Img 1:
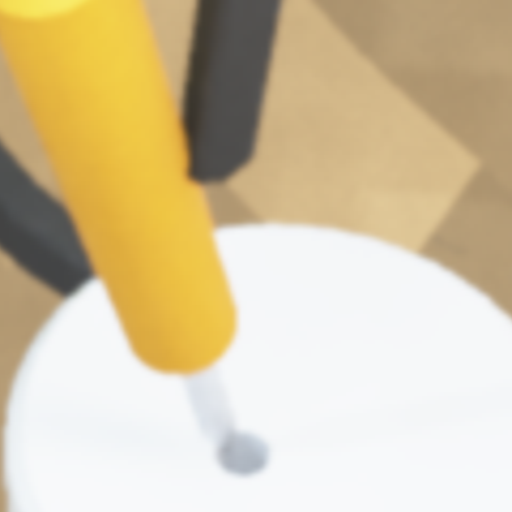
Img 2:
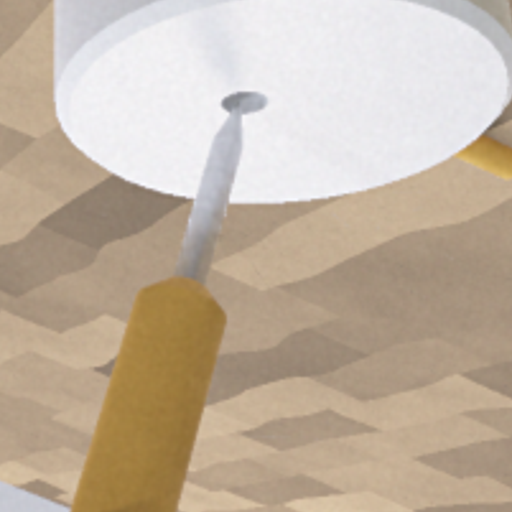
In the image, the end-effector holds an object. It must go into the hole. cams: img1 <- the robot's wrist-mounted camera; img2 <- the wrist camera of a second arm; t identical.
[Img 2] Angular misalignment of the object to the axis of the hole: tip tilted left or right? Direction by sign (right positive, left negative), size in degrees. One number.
16
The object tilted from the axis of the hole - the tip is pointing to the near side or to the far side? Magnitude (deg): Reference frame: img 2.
far side, 7°
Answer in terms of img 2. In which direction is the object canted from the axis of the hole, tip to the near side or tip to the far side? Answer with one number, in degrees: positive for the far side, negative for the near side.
7
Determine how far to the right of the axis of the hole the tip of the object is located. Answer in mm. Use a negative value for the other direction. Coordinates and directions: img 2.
-0.5
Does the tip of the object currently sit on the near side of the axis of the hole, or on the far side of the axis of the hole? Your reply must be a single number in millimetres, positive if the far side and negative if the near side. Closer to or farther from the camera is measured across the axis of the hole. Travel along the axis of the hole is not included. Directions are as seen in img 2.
-1.0
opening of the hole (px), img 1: [242, 453]
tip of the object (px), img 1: [227, 448]
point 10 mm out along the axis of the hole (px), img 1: [253, 361]
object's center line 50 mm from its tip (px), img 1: [80, 49]
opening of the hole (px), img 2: [244, 102]
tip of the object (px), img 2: [239, 104]
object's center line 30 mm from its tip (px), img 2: [143, 439]
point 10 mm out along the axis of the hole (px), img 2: [252, 212]
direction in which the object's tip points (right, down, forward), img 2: [0.28, -0.81, 0.52]
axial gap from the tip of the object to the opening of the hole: 0.7 mm
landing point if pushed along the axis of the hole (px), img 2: [238, 97]
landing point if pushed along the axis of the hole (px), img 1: [226, 454]
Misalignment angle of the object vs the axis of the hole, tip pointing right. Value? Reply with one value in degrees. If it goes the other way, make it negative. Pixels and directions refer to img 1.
11
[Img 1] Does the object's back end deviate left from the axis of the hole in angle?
yes
